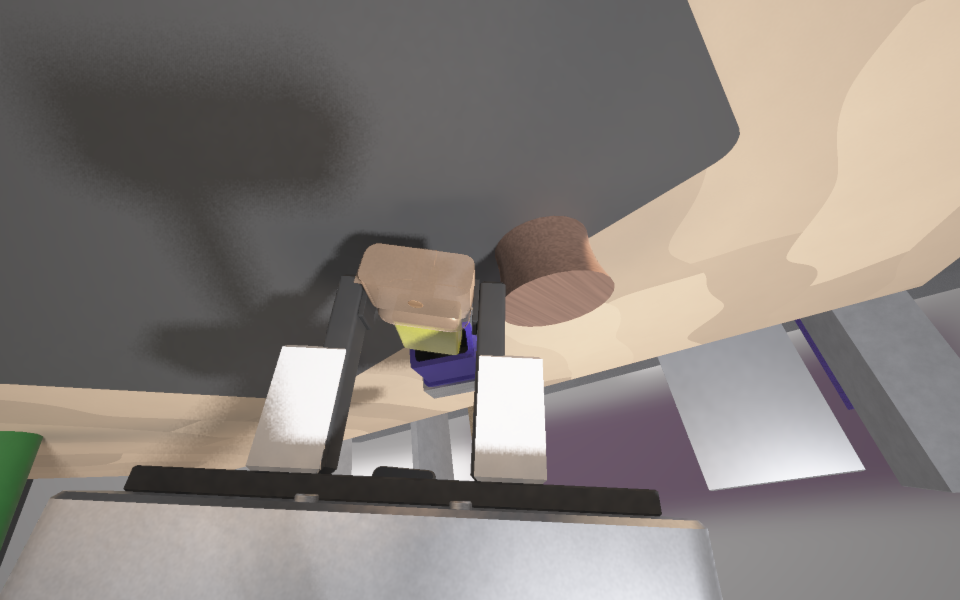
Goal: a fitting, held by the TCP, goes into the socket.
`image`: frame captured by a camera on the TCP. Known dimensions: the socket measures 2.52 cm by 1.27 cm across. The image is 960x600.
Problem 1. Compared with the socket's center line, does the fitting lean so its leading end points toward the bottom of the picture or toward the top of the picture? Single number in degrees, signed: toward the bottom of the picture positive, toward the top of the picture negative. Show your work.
Leading end at [433, 339]
50 mm back along its center line: [419, 281]
If it were straight, that would be at [389, 285]
The difference has a component of 3.4 px toward the top of the picture
At about 2.79 px/mm, that's 3.4 / 2.79 = 1.2 mm
Its tail end leans asin(1.2 / 50) = 1° that way, so its leading end points toward the bottom of the picture
Final answer: +1
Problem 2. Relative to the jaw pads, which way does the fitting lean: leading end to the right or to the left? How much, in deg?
0°
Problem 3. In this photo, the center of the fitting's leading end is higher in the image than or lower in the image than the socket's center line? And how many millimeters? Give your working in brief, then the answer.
Leading end at [433, 339], socket at [440, 344]
Gap along the axis ≈ 12.2 mm
Pushed straight in, it lands at [440, 348]
Its miss has a component of 4.4 px toward the bottom of the picture
Scale that way ≈ 2.05 px/mm
Offset = 4.4 / 2.05 = 2.1 mm
Final answer: lower, 2.1 mm
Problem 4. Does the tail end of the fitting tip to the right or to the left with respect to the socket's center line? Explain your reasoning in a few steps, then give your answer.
Leading end at [433, 339]
50 mm back along its center line: [419, 281]
If it were straight, that would be at [389, 285]
The difference has a component of 29.3 px to the right
At about 3.04 px/mm, that's 29.3 / 3.04 = 9.6 mm
Its tail end leans asin(9.6 / 50) = 11° that way, so its leading end points to the left
Final answer: right
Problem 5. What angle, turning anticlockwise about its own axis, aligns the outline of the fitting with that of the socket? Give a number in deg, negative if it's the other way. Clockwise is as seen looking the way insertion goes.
+16
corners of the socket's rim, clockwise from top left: [413, 337], [465, 326], [468, 352], [415, 362]
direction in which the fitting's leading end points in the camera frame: [-0.03, 0.47, 0.88]
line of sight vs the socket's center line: 25°
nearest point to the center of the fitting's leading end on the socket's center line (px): [433, 335]
